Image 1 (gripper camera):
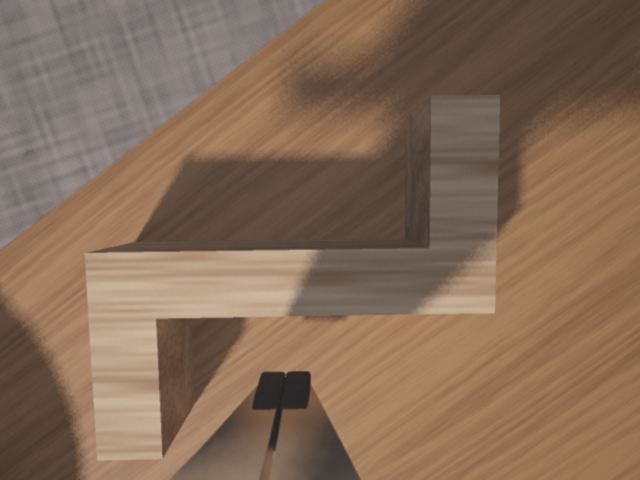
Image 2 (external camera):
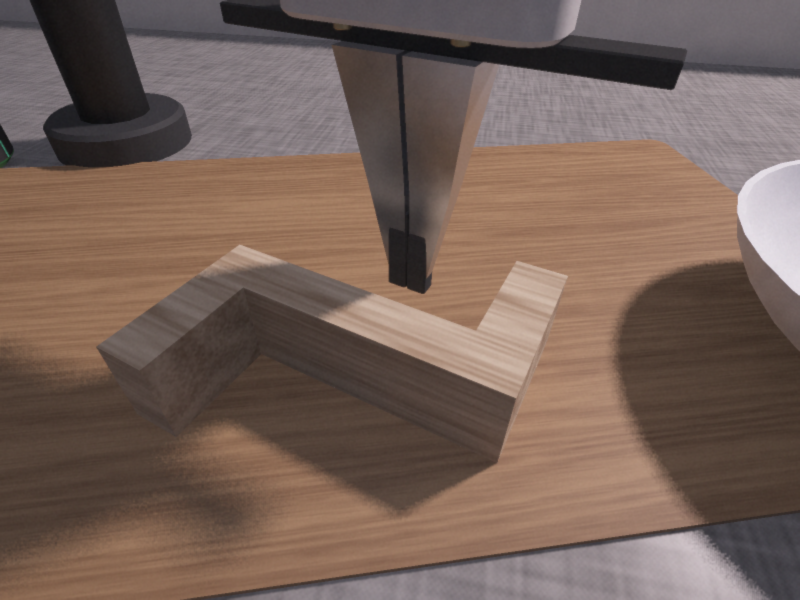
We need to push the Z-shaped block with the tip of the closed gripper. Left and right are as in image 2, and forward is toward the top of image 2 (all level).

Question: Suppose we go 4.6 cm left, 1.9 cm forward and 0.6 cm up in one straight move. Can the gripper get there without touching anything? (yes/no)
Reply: yes
